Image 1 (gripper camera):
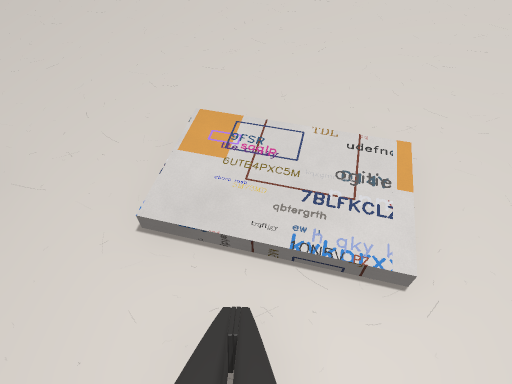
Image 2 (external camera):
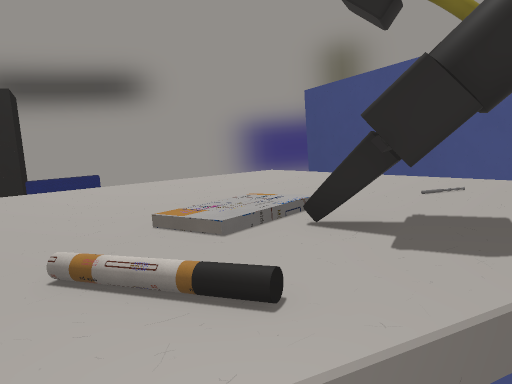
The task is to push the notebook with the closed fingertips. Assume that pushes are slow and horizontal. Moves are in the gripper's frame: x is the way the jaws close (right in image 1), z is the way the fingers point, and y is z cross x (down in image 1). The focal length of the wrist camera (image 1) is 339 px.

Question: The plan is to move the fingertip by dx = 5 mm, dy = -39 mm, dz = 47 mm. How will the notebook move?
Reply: It slides, and turns clockwise by about 10° (seen from above).
